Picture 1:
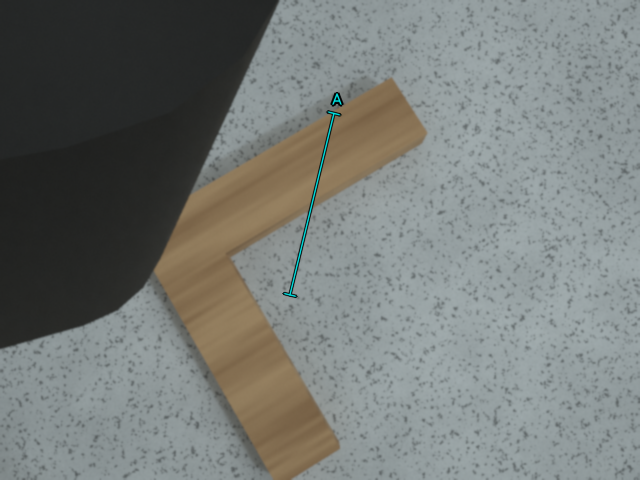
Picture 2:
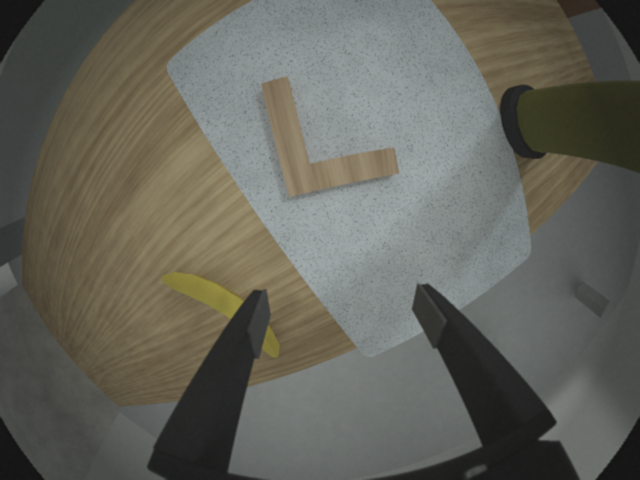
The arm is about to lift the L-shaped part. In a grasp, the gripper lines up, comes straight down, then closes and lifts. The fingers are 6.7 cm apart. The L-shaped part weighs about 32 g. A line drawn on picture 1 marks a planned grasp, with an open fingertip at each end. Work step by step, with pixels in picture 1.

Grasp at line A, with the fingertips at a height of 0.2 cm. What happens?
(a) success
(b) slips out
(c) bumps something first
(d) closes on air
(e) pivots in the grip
Open fingertips: (289, 294) and (333, 113)
Way in: a finger hits the L-shaped part at (354, 106).
Answer: c
